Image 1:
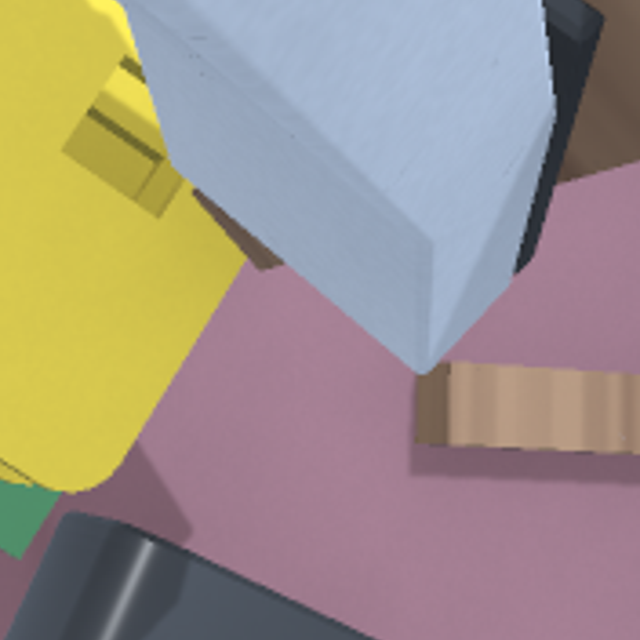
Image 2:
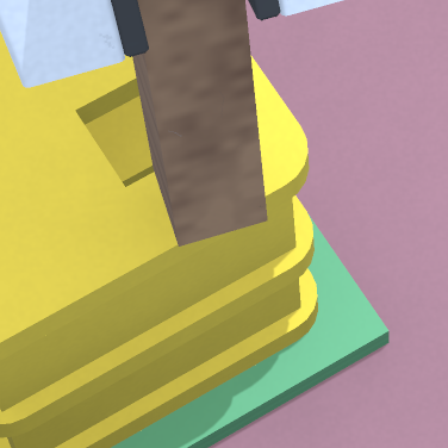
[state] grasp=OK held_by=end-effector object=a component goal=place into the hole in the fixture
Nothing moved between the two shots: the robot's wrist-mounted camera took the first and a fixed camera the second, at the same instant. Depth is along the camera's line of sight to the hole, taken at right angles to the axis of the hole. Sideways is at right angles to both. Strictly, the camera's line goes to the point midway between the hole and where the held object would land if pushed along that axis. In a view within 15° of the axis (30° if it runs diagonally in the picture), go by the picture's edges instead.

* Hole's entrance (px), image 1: (142, 136)
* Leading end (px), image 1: (261, 197)
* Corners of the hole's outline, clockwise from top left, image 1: (125, 54), (221, 123), (159, 219), (59, 150)
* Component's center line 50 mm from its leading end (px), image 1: (501, 95)
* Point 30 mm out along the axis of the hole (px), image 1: (238, 70)
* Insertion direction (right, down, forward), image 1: [-0.34, 0.20, 0.92]
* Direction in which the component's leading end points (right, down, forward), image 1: [-0.34, 0.20, 0.92]
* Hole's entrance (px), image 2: (145, 124)
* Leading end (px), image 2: (210, 194)
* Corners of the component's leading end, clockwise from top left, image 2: (153, 168), (241, 143), (267, 220), (178, 246)
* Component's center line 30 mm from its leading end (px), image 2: (189, 54)
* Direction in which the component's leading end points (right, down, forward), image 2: [-0.03, 0.45, 0.89]
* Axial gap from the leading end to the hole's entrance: 2 mm
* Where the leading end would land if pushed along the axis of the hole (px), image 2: (211, 203)
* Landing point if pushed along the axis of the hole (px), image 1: (254, 200)
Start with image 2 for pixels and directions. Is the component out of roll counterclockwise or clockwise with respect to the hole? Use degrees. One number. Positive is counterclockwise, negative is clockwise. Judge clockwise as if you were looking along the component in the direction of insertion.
-14
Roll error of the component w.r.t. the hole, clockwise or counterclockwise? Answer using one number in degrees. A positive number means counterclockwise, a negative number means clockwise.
-14
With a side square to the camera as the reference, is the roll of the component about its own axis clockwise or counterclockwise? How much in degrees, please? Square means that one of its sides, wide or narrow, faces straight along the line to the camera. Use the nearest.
Counterclockwise, 9°
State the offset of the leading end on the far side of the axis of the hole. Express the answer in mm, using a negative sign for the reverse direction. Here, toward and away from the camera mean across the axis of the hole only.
-11
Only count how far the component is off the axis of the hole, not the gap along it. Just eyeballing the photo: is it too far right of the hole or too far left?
It's too far right.
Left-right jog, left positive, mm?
6 mm
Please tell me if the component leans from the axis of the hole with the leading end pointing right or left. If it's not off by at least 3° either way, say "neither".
neither
